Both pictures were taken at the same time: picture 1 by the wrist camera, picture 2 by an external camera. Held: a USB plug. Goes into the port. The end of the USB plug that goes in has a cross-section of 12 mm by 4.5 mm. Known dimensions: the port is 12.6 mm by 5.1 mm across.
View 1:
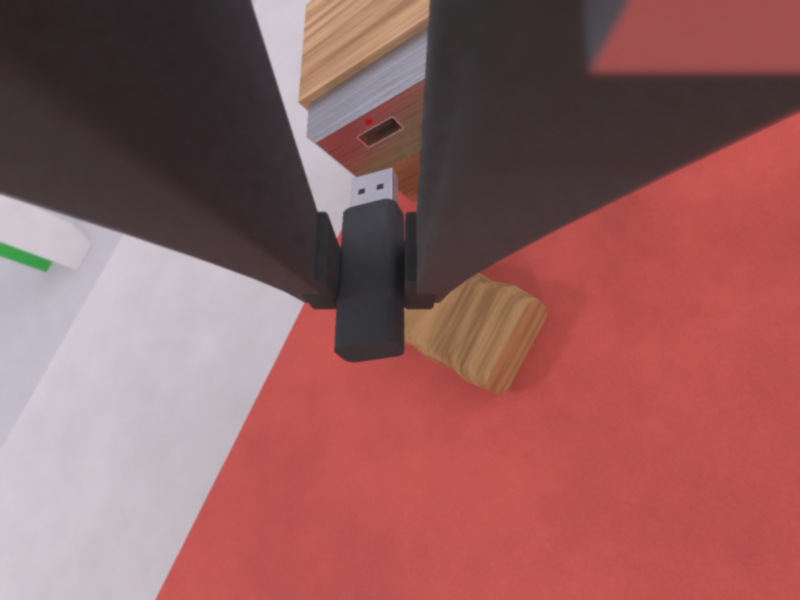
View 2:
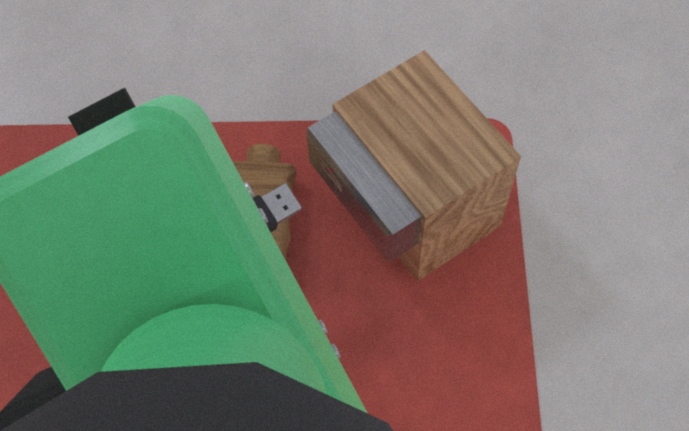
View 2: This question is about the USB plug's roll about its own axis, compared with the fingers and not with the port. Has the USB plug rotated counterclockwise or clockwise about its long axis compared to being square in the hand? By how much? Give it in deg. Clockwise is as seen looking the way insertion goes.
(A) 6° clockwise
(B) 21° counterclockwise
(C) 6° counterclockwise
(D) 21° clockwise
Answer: B
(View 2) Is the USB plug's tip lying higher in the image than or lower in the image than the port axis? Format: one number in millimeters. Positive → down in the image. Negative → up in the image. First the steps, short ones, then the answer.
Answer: Leading end at (293, 196), port at (332, 176)
Gap along the axis ≈ 18.6 mm
Pushed straight in, it lands at (331, 173)
Its miss has a component of 2.9 px up in the image
Scale that way ≈ 2.47 px/mm
Offset = 2.9 / 2.47 = 1.2 mm
Final answer: -1.2
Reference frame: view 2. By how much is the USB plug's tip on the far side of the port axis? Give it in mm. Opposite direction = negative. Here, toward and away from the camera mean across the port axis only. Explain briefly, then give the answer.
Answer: View 2: leading end at (293, 196), port at (332, 176)
View 1: leading end at (374, 178), port at (380, 132)
Let g be the gap along the axis, d the offset away from view 2's camera, and s the offset downward in view 2
s ≈ -1.2 mm
In view 2 it looks 17.4 mm out along the axis: 0.97 g + 0.25 d = 17.4
In view 1 it looks 11.7 mm out along the axis: 0.71 g + 0.69 d - 0.13 s = 11.7
Solving: g = 18.5 mm, d = -2.4 mm
Final answer: -2.4
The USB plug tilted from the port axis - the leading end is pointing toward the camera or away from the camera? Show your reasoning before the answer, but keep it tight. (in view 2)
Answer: If it were straight, the USB plug would be seen about 78° from end-on
It's seen about 75° from end-on
Its rear end leans 78 - 75 = 3° toward the camera, so its leading end points away from the camera
Final answer: away
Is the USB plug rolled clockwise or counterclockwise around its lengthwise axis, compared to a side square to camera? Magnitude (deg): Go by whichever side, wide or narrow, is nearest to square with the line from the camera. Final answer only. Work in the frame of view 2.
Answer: counterclockwise, 12°
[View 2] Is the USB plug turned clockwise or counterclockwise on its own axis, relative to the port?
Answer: clockwise
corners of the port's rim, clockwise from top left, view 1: (357, 136), (392, 117), (402, 128), (368, 146)
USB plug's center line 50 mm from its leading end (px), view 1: (369, 348)
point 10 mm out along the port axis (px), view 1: (380, 159)
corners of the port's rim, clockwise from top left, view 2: (323, 162), (340, 184), (340, 190), (323, 168)
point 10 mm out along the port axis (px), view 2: (311, 189)
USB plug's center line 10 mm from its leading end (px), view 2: (272, 209)
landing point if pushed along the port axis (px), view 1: (374, 126)
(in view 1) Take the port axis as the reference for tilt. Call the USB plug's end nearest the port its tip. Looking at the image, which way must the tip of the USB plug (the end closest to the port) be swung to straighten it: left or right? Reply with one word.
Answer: left
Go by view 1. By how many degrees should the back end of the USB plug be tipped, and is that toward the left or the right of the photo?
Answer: 2°, toward the right.
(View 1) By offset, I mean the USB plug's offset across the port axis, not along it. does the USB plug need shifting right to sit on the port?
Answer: yes
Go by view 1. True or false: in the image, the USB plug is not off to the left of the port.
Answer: False
